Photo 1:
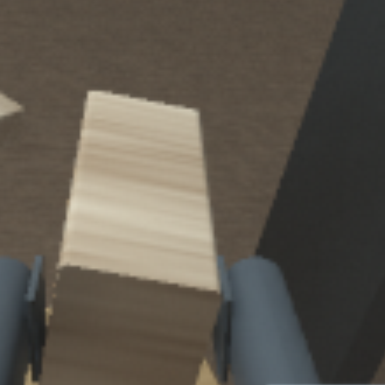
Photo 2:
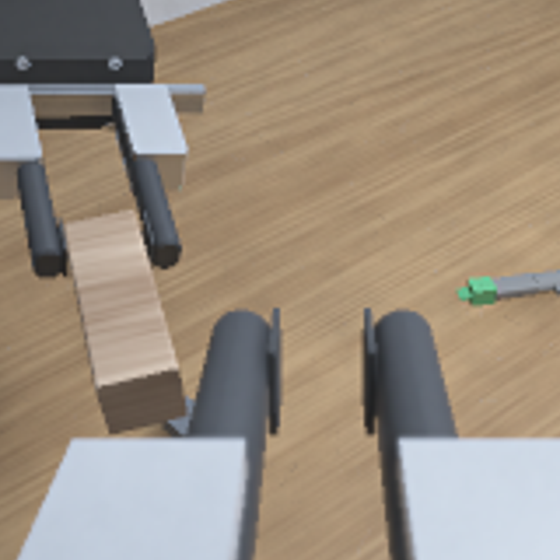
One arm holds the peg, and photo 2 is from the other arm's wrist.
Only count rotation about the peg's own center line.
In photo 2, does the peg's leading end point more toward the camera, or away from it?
Toward
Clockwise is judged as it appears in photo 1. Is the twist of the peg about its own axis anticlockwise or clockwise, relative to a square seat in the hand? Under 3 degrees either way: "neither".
Clockwise
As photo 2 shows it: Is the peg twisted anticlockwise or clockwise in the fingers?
Anticlockwise
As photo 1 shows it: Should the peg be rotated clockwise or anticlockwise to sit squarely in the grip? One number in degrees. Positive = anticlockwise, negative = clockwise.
11
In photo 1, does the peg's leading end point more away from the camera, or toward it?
Away
